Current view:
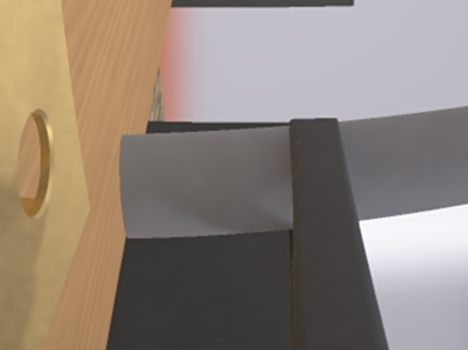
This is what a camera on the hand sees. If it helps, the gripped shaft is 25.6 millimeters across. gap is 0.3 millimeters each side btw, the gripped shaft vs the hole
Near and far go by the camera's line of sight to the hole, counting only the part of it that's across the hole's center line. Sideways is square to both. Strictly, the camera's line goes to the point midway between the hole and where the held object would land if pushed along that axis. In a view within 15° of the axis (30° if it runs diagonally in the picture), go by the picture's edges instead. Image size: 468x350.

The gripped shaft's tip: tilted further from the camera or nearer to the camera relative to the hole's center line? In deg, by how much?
nearer, 5°

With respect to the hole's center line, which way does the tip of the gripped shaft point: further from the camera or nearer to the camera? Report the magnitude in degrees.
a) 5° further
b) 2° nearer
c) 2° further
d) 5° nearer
d
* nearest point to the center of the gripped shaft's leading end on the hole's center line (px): x=124, y=170
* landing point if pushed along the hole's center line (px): x=39, y=180
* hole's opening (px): x=37, y=164

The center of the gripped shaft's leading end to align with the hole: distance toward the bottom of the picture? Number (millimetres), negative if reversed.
-3.9

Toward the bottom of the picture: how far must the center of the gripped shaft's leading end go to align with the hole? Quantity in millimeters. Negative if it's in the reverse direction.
-3.9
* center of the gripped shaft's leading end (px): x=125, y=186
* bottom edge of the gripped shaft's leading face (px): x=128, y=238
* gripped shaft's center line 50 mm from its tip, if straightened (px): x=336, y=187

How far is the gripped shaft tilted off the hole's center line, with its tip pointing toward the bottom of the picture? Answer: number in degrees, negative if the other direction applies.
4

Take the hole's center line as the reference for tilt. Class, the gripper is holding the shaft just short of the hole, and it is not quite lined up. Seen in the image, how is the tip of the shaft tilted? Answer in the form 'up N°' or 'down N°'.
down 4°
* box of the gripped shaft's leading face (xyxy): [119, 134, 131, 238]
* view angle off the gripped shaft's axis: 84°
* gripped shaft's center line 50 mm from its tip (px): x=332, y=173
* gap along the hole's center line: 21.9 mm
